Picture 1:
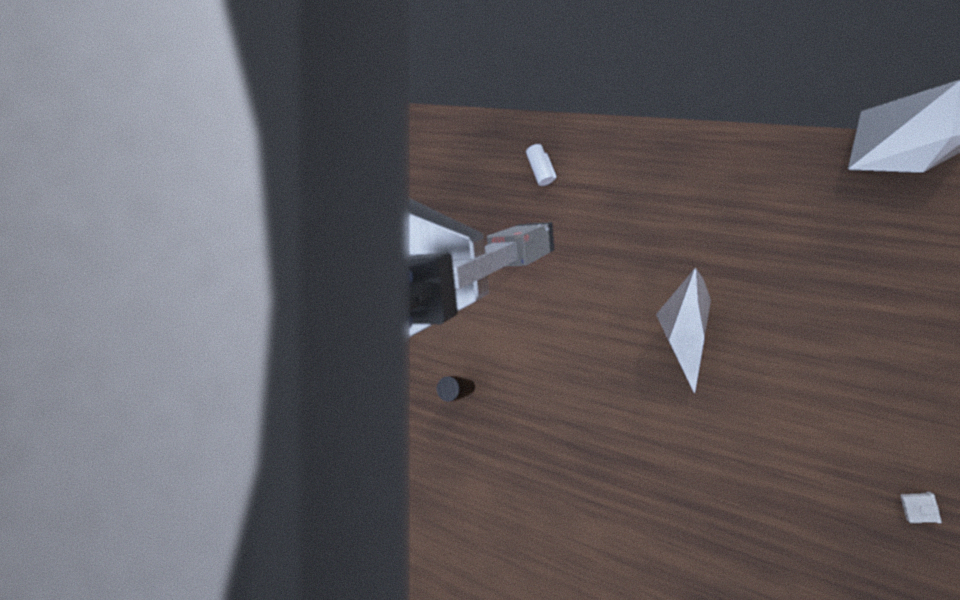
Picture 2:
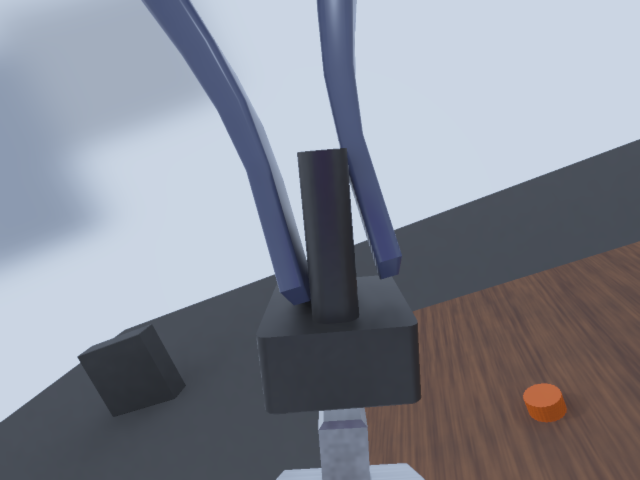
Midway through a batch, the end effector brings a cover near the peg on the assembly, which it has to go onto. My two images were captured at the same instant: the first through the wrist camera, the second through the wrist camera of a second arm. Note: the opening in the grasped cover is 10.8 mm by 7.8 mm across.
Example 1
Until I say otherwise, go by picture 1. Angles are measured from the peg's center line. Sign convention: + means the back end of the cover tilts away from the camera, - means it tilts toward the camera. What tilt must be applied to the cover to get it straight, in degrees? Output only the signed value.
+2
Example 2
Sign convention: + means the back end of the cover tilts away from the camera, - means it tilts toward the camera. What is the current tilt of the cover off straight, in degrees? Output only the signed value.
-2
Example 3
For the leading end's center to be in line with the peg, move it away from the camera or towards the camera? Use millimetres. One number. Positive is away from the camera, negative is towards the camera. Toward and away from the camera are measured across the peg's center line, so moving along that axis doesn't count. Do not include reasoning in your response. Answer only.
-2.6
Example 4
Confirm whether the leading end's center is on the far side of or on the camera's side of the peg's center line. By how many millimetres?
2.6 mm to the far side
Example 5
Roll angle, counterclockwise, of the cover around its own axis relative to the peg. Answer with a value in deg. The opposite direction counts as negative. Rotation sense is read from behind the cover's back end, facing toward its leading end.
0
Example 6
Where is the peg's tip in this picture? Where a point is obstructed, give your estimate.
[442, 279]
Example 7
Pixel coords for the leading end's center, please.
[422, 285]
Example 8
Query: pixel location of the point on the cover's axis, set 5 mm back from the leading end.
[414, 288]
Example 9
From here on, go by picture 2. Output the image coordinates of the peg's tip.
[341, 402]
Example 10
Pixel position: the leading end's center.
[340, 366]
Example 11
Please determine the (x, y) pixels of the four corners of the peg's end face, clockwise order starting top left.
[323, 388], [356, 386], [361, 419], [323, 421]
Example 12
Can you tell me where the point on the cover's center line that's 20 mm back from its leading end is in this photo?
[328, 228]
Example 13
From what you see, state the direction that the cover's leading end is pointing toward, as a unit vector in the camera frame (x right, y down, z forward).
[0.08, 0.98, 0.18]
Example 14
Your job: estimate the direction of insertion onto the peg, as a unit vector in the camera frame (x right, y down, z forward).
[0.06, 0.98, 0.20]
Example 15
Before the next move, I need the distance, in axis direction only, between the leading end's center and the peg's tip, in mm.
7.6
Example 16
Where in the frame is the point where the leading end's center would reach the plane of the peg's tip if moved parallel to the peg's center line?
[343, 413]
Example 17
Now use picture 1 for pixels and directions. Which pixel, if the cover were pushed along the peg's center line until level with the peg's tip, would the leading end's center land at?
[434, 280]
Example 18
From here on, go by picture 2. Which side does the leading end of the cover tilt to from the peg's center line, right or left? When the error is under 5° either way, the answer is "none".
none
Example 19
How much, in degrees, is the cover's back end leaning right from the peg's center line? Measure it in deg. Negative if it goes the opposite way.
-1
